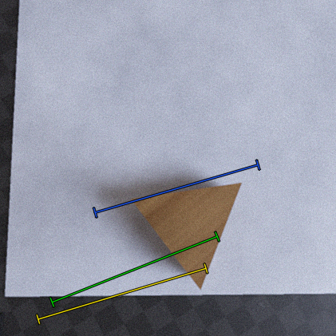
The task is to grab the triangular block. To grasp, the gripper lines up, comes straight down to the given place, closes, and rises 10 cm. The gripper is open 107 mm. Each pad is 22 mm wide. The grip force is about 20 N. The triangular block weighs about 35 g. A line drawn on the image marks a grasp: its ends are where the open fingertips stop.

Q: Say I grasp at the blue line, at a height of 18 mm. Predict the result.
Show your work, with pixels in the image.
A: Open fingertips: (95, 212) and (258, 164)
Way in: clear.
The fingers overlap it by 15 mm from their tips.
Width at the pads: 64 mm
Once gripped, the pads press on it head-on.
Weight: about 35 g
Center of mass: (187, 222), 17 mm horizontally from the middle of where it's gripped
The pads can hold that.
Answer: It's held firmly, and lifts cleanly.
